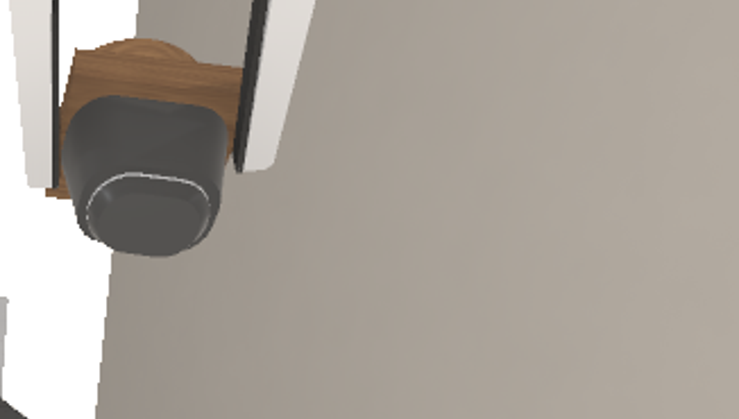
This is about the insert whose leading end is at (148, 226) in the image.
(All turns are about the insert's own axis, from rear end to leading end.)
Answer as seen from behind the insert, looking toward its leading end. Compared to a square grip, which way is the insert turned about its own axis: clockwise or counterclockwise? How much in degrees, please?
14° counterclockwise
